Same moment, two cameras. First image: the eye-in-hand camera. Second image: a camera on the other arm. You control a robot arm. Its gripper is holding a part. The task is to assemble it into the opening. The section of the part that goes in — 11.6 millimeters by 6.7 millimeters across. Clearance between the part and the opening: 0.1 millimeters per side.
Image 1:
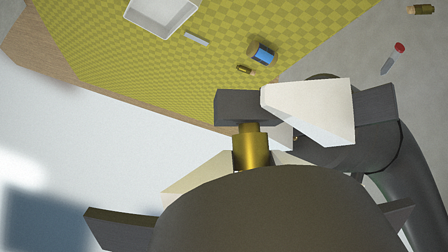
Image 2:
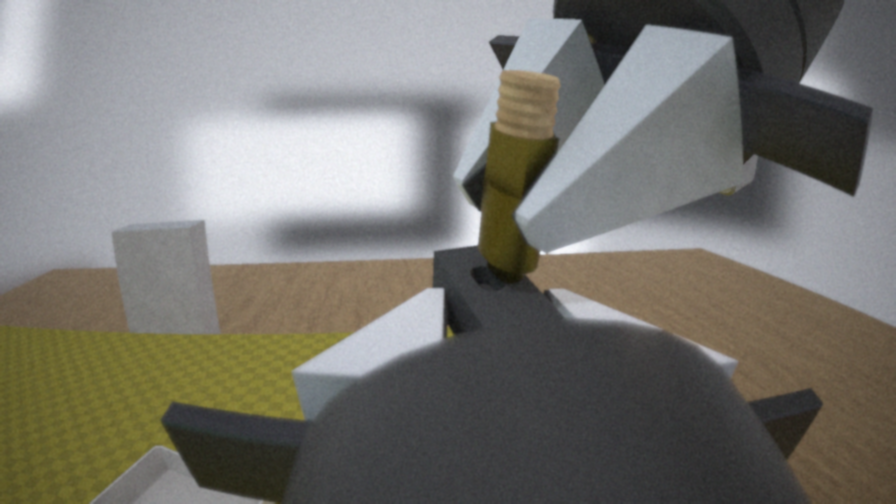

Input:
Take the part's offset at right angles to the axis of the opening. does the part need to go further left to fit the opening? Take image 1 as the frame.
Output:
yes

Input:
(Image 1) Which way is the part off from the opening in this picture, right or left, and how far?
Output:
Right, 1.3 mm

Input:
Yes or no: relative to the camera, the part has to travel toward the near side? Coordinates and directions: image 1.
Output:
No

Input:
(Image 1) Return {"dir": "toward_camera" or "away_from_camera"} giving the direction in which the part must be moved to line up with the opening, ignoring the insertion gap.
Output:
{"dir": "away_from_camera"}

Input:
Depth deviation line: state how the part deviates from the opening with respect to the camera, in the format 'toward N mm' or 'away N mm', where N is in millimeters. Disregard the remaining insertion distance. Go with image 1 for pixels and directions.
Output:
toward 4.6 mm

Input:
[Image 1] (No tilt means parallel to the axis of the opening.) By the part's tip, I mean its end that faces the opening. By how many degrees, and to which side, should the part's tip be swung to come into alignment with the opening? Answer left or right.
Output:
2 degrees, right

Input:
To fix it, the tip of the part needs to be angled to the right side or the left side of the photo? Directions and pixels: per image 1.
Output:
It needs to be angled to the right side.
